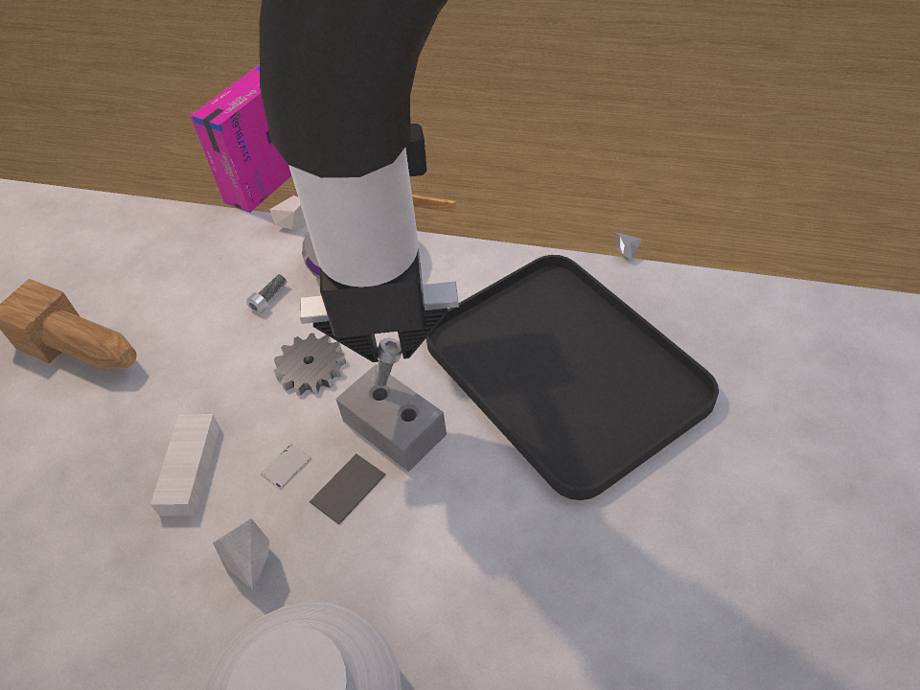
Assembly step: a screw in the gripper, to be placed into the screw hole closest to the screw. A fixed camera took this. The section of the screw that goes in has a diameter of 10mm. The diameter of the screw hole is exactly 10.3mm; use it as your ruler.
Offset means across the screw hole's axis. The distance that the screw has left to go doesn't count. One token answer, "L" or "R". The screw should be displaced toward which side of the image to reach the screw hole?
L
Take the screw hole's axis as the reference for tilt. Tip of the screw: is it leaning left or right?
Left.
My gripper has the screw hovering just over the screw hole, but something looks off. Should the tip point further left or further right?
Further right.
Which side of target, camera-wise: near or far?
Far.
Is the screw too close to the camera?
No.
